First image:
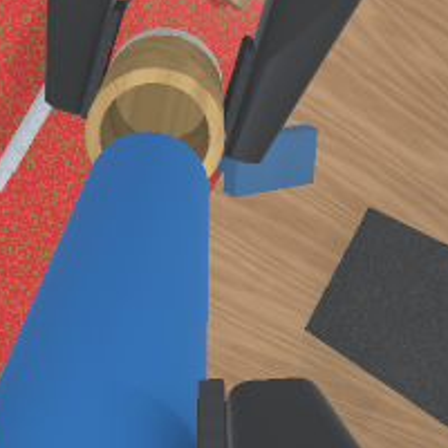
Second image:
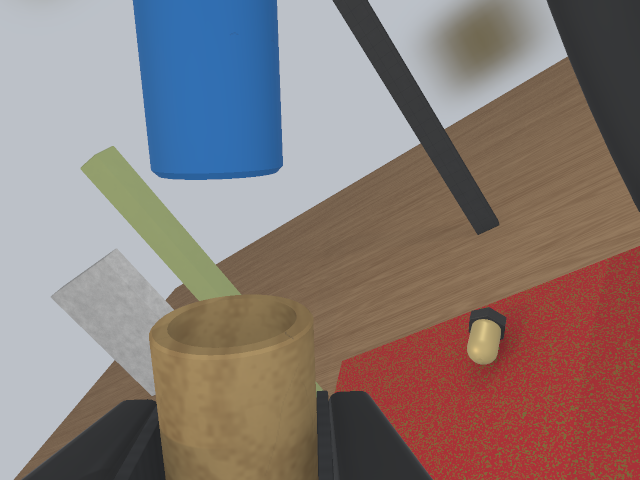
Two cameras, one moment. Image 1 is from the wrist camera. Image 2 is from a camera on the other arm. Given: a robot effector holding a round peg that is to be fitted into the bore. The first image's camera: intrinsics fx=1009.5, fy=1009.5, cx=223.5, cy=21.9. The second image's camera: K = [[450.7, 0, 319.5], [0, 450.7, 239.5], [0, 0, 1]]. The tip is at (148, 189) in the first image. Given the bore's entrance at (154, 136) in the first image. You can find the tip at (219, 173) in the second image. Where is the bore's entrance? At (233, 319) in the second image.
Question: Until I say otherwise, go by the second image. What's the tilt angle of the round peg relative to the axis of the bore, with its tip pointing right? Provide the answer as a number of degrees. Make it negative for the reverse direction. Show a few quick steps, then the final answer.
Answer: Tip at (219, 173)
20 mm back along its center line: (207, 10)
If it were straight, that would be at (206, 11)
The difference has a component of 1.1 px right
At about 8.27 px/mm, that's 1.1 / 8.27 = 0.1 mm
Its rear end leans asin(0.1 / 20) = 0° that way
Answer: 0

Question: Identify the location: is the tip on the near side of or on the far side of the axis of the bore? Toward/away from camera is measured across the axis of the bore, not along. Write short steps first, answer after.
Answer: The second image: tip at (219, 173), bore at (233, 319)
The first image: tip at (148, 189), bore at (154, 136)
Let g be the gap along the axis, d the offset away from the second image's camera, and s the offset to the right in the second image
s ≈ -0.4 mm
In the second image it looks 19.5 mm out along the axis: 0.93 g + 0.36 d = 19.5
In the first image it looks 7.4 mm out along the axis: 0.28 g + 0.95 d + 0.1 s = 7.4
Solving: g = 20.2 mm, d = 1.9 mm
Answer: far side

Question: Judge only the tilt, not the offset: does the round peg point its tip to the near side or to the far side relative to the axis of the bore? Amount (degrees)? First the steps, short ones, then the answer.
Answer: If it were straight, the round peg would be seen about 87° from end-on
It's seen about 85° from end-on
Its rear end leans 87 - 85 = 2° to the near side, so its tip points to the far side
Answer: far side, 2 deg

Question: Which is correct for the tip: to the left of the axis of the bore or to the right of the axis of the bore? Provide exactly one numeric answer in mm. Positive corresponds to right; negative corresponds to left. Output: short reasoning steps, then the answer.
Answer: Tip at (219, 173), bore at (233, 319)
Gap along the axis ≈ 20.3 mm
Pushed straight in, it lands at (230, 315)
Its miss has a component of 2.8 px left
Scale that way ≈ 7.2 px/mm
Offset = 2.8 / 7.2 = 0.4 mm
Answer: -0.4
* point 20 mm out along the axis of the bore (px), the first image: (146, 176)
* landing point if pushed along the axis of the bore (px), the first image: (156, 147)

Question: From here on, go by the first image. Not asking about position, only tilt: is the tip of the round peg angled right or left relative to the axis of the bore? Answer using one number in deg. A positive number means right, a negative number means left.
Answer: 1
